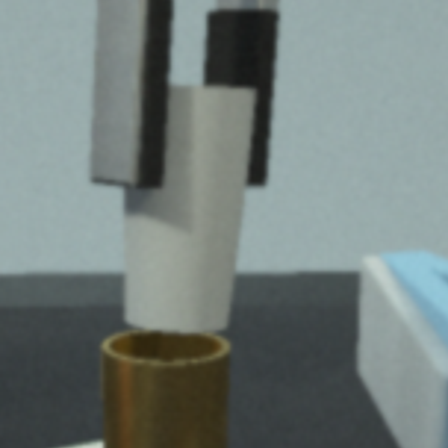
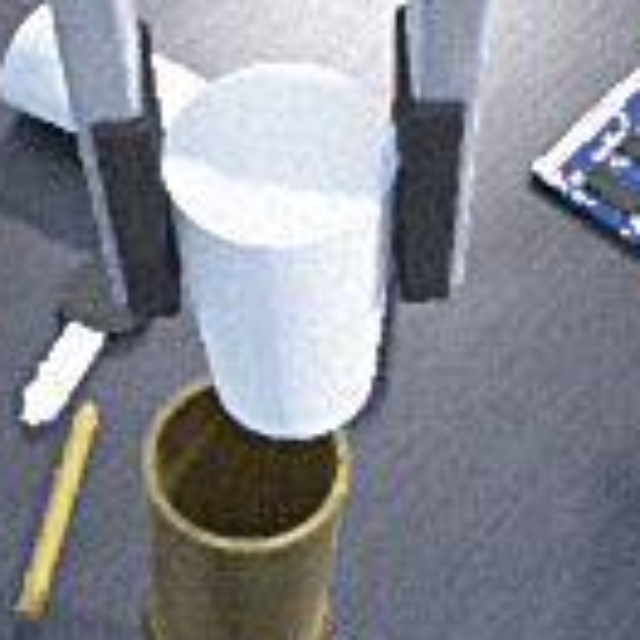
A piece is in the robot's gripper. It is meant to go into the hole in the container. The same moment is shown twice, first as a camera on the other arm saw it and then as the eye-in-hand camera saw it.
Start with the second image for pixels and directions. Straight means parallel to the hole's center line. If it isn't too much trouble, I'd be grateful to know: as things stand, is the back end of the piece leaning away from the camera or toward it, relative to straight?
Toward
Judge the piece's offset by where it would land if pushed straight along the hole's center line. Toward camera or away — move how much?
8.9 mm toward the camera.
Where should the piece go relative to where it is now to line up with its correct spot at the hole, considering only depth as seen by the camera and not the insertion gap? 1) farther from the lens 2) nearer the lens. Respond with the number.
2
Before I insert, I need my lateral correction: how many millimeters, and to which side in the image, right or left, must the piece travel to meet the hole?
4.8 mm, left
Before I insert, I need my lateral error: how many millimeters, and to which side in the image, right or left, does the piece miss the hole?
4.8 mm, right
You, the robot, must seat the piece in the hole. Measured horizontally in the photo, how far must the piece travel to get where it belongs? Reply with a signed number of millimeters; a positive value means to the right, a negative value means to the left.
-4.8 mm
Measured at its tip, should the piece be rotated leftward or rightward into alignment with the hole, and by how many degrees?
Leftward, 5°
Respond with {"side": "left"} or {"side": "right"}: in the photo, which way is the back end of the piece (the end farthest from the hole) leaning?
{"side": "left"}
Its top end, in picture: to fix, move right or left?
right
